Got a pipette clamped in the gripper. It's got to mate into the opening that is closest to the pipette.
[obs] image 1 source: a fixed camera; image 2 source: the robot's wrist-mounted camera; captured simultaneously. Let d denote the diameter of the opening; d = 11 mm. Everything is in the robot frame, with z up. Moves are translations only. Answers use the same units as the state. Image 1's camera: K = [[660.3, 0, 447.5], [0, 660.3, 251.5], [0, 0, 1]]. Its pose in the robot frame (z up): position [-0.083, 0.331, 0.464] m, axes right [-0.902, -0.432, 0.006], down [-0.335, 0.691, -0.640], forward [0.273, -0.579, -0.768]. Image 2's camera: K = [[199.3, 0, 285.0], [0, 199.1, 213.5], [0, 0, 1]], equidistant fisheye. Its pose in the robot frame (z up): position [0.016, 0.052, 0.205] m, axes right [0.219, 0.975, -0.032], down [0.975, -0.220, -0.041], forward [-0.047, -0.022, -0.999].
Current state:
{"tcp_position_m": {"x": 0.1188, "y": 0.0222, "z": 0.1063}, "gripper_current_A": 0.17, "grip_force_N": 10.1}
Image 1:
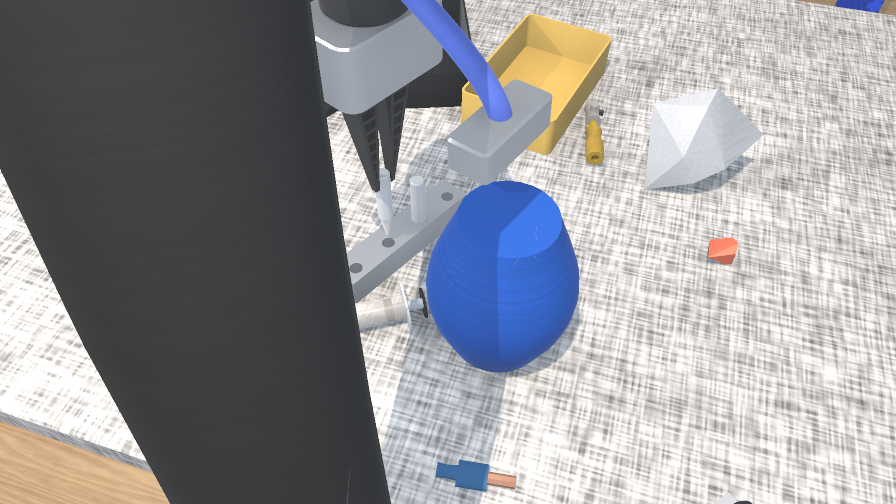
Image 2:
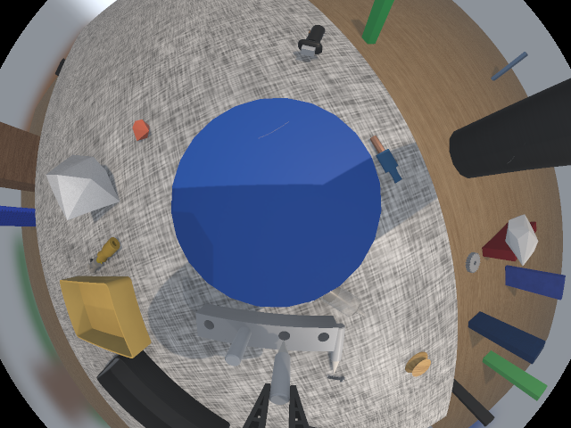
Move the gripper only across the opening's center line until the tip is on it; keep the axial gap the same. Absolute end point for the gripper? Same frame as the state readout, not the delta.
{"x": 0.1188, "y": 0.0222, "z": 0.1063}

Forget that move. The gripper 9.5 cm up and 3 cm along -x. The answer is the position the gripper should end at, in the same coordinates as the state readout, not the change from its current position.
{"x": 0.0888, "y": 0.0222, "z": 0.2013}
